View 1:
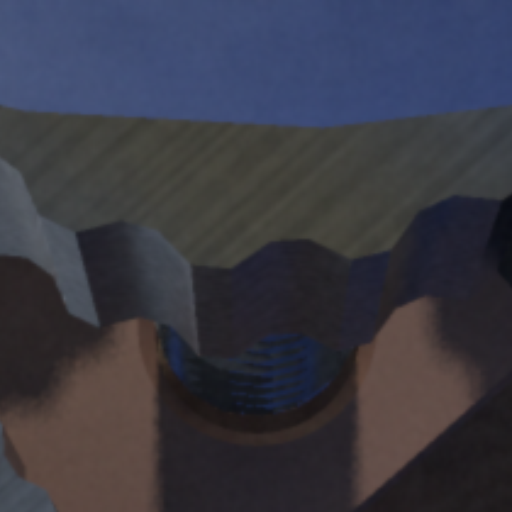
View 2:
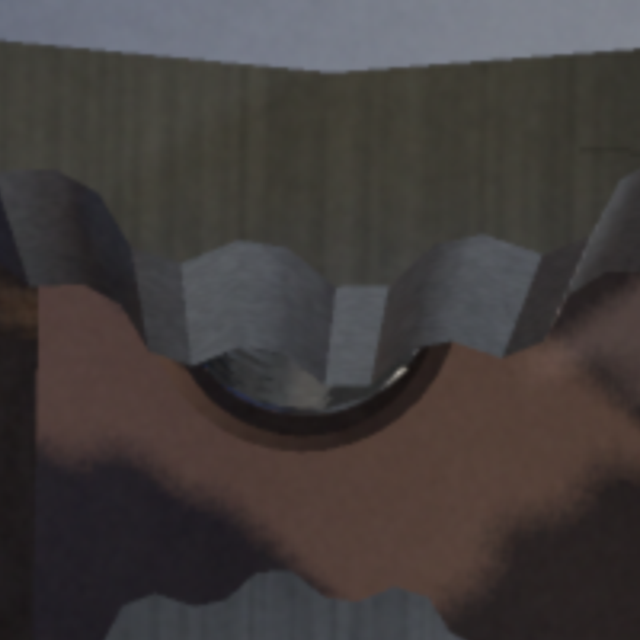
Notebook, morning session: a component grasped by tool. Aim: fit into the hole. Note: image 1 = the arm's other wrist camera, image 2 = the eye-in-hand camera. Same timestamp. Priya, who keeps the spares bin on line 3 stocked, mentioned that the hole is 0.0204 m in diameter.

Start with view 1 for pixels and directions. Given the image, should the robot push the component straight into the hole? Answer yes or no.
Yes. It's lined up and straight, so push it straight in.
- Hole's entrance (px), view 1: [257, 326]
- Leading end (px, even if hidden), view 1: [256, 320]
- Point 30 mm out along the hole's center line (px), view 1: [261, 209]
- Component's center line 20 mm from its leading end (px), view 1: [257, 239]
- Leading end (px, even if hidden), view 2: [304, 288]
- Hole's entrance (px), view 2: [303, 294]
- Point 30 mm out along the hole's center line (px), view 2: [300, 136]
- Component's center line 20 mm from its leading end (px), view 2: [311, 191]
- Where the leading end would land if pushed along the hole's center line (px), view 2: [304, 295]
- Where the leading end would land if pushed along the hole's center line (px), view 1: [256, 325]
